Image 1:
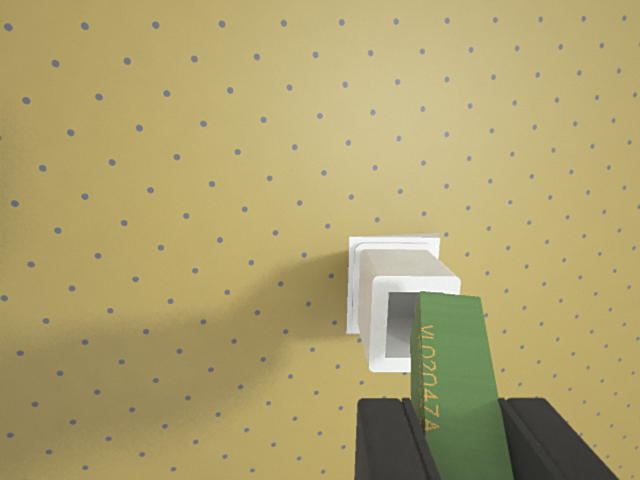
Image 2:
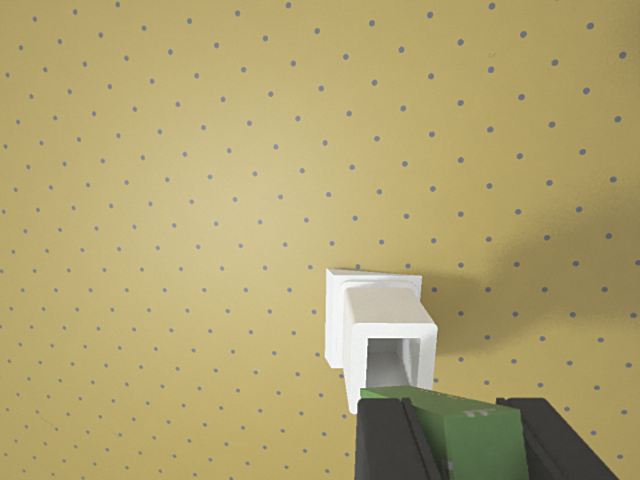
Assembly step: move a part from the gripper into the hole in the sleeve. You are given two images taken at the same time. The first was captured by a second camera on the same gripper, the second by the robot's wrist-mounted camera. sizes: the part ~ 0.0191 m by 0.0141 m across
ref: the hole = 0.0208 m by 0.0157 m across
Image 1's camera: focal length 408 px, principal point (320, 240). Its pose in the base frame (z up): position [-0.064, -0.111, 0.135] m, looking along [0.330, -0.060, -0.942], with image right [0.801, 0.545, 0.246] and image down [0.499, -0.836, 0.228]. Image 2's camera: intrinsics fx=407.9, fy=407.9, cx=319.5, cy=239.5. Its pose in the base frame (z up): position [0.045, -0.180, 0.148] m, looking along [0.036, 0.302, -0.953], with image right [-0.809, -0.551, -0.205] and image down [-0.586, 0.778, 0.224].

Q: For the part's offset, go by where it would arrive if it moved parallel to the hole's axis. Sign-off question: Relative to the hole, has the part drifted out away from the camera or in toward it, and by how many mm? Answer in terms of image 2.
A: Out away from the camera, 6.9 mm
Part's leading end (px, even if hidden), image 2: (386, 423)
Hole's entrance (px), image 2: (392, 369)
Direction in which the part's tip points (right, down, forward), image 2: [-0.19, 0.25, 0.95]
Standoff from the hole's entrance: 13.0 mm
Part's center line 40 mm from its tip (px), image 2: (462, 462)
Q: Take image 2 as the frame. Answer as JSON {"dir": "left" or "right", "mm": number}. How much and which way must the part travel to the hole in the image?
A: {"dir": "right", "mm": 6.2}
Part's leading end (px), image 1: (442, 317)
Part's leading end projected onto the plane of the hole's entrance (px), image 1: (428, 298)
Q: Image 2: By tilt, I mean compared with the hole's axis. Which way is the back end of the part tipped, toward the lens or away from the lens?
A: Toward the lens
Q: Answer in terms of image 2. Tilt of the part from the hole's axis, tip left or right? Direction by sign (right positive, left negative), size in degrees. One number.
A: -18
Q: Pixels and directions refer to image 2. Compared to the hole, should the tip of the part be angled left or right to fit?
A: Right.
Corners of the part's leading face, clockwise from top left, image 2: (361, 389), (405, 386), (412, 458), (365, 462)
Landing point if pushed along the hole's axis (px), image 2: (378, 394)
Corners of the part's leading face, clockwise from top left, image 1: (421, 290), (477, 296), (461, 341), (412, 335)
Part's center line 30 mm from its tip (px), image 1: (452, 435)
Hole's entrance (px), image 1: (413, 325)
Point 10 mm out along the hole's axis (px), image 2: (399, 389)
